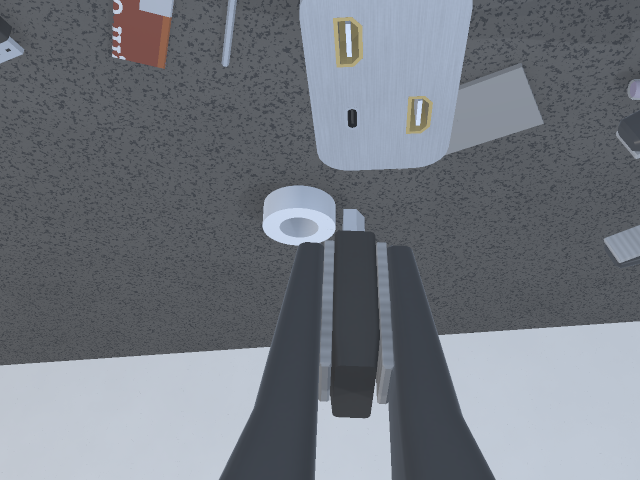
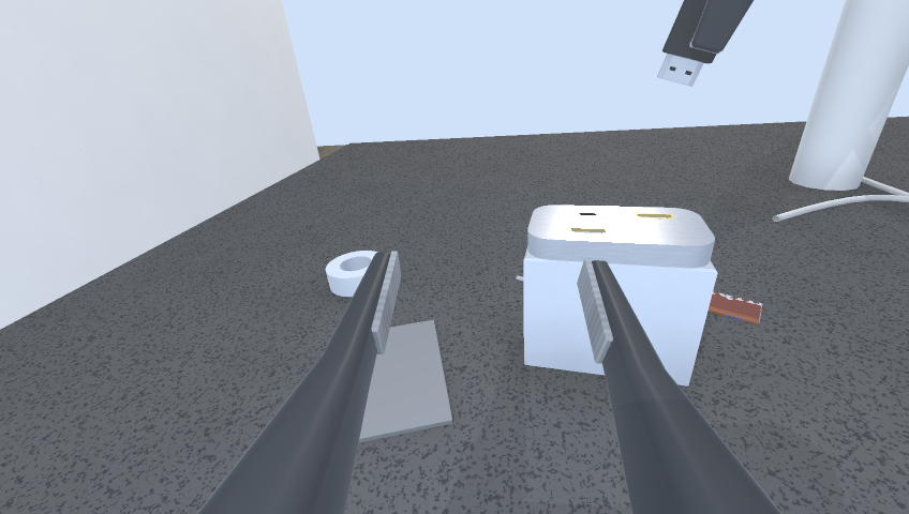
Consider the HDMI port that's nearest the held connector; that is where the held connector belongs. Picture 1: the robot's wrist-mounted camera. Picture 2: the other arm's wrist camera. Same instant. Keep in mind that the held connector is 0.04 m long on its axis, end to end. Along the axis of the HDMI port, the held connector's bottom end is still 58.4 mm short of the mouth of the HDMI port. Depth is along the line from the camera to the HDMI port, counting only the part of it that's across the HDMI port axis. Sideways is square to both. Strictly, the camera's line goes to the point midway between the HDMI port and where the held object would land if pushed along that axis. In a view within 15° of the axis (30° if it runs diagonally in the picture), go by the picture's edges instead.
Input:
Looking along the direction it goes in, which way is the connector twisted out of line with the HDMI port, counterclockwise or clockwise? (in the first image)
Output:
It's twisted 5.2° clockwise out of line.
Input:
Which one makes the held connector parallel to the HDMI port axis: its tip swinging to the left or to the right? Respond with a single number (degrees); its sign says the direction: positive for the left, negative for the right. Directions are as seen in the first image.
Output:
0.6
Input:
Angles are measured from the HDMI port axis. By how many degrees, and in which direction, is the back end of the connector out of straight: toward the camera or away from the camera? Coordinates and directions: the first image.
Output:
17.4°, toward the camera
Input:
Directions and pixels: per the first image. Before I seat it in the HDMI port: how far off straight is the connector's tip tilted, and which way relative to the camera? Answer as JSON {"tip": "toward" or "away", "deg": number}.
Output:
{"tip": "away", "deg": 17.4}
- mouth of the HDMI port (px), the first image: (348, 43)
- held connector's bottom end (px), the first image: (352, 232)
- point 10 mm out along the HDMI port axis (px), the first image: (349, 70)
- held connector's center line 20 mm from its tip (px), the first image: (352, 302)
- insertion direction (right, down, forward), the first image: [0.01, -0.87, 0.49]
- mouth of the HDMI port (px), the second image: (654, 216)
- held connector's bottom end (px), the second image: (674, 81)
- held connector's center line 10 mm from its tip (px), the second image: (687, 55)
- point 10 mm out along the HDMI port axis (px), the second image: (657, 196)
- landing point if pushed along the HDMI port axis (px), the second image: (653, 216)
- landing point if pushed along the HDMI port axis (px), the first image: (348, 43)
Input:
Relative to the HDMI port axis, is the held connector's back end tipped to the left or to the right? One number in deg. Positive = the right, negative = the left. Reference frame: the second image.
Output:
17.0
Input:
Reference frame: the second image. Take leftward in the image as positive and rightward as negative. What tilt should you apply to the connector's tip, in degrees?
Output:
-17.0°
